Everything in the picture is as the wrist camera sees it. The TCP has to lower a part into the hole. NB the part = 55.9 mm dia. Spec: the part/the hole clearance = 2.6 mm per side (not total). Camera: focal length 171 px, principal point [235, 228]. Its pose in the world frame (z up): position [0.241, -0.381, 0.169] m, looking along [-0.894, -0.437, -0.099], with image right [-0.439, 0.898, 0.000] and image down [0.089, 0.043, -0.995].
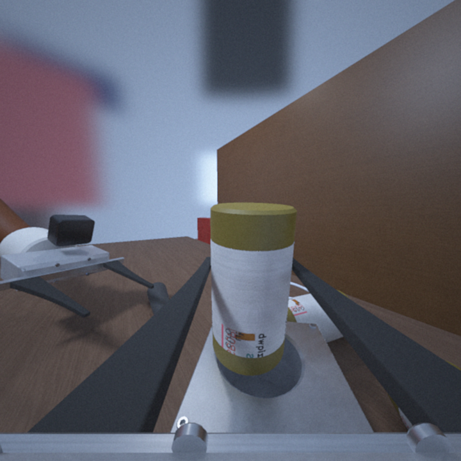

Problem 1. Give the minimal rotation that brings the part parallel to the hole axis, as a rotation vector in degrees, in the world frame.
[4, -6, 0]
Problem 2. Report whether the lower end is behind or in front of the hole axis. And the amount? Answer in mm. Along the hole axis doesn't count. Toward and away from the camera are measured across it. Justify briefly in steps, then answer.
Lower end at [247, 340], hole at [259, 352]
Gap along the axis ≈ 3.4 mm
Pushed straight in, it lands at [247, 344]
Its miss has a component of 6.5 px away from the viewer
Scale that way ≈ 1.02 px/mm
Offset = 6.5 / 1.02 = 6.4 mm
=> Behind, 6.4 mm
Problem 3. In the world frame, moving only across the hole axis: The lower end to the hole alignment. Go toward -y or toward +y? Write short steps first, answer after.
Move to the right ≈ 9.0 mm, along [-0.34, 0.94, 0.00]
Move away from the viewer ≈ -6.4 mm, along [-0.94, -0.34, 0.00]
y: 9.0 × 0.94 + -6.4 × -0.34 = 10.6 mm
=> +y
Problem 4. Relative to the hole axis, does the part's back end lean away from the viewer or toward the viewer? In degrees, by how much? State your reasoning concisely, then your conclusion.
Lower end at [247, 340]
50 mm back along its center line: [249, 284]
If it were straight, that would be at [248, 280]
The difference has a component of 3.3 px toward the viewer
At about 0.55 px/mm, that's 3.3 / 0.55 = 6.0 mm
Its back end leans asin(6.0 / 50) = 7° that way, so its lower end points away from the viewer
=> Toward, 7 degrees
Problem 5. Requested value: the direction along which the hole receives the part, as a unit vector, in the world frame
[0.00, 0.00, -1.00]
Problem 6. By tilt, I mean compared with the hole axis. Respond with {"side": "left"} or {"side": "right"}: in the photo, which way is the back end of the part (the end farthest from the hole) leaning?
{"side": "right"}
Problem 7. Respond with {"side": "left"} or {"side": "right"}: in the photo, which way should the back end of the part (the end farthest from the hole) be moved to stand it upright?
{"side": "left"}
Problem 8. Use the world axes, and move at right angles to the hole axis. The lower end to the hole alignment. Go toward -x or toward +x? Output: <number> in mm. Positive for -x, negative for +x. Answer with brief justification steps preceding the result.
Move to the right ≈ 9.0 mm, along [-0.34, 0.94, 0.00]
Move away from the viewer ≈ -6.4 mm, along [-0.94, -0.34, 0.00]
x: 9.0 × -0.34 + -6.4 × -0.94 = 3.0 mm
=> -3.0
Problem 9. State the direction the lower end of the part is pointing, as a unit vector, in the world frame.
[-0.10, -0.07, -0.99]
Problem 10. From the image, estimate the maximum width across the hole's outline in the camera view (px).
84 px
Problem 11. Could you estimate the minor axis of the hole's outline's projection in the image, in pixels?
67 px
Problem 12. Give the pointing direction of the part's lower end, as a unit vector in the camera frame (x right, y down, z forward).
[-0.02, 0.98, 0.22]
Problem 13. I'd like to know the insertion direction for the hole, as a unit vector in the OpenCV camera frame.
[0.00, 1.00, 0.10]
